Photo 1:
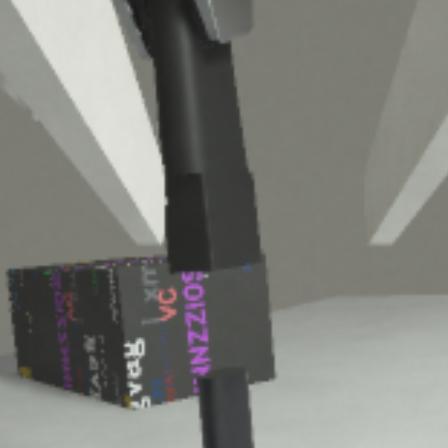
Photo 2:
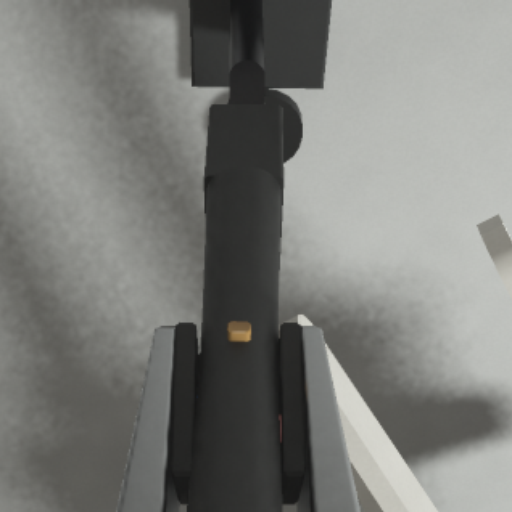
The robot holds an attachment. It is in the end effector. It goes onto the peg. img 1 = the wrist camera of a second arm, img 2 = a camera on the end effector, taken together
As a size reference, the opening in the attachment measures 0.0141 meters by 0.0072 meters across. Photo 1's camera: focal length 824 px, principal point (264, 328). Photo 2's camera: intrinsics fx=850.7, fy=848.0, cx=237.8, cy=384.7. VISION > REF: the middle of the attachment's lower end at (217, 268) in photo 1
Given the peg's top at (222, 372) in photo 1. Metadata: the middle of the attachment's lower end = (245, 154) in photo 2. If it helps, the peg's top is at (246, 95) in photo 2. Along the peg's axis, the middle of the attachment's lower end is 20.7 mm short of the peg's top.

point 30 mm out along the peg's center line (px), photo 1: (208, 221)
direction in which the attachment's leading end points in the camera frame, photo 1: [0.10, 0.99, 0.12]
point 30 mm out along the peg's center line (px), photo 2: (248, 200)
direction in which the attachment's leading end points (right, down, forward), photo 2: [0.02, -0.76, 0.65]
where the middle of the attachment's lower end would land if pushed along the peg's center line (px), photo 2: (244, 84)
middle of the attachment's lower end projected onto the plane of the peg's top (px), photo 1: (226, 370)
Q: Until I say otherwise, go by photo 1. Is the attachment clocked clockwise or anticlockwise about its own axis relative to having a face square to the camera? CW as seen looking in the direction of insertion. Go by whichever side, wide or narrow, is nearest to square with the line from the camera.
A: clockwise
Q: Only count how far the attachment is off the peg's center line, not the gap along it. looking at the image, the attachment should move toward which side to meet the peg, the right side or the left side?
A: the left side
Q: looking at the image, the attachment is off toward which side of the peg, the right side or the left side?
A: the right side
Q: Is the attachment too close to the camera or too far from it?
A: Too far
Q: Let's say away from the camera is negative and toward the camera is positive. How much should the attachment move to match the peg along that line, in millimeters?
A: +1.8 mm
